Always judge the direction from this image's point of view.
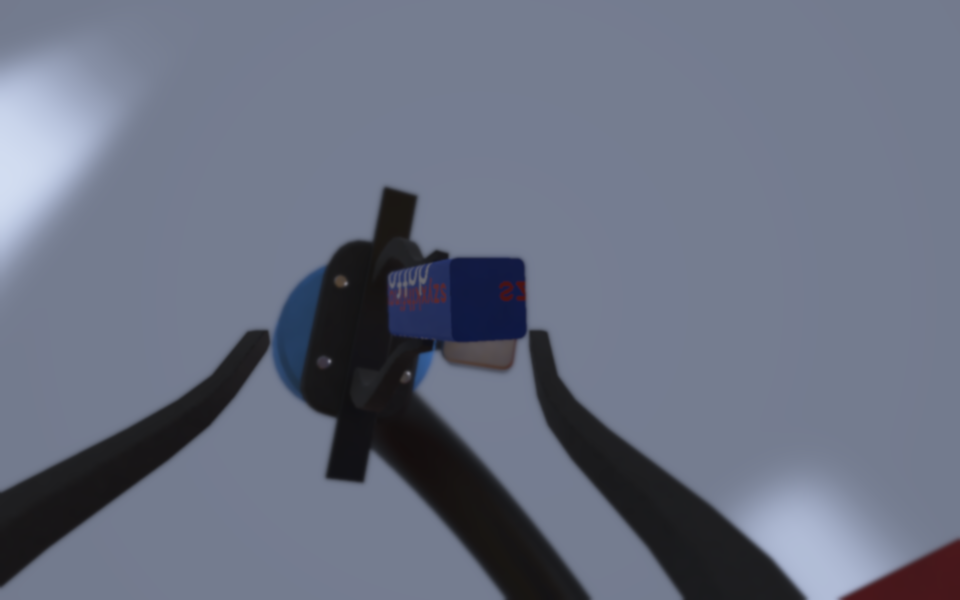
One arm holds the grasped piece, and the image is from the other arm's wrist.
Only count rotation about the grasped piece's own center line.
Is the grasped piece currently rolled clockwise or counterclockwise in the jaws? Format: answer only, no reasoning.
counterclockwise

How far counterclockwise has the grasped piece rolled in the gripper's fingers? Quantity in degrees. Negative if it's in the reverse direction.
14
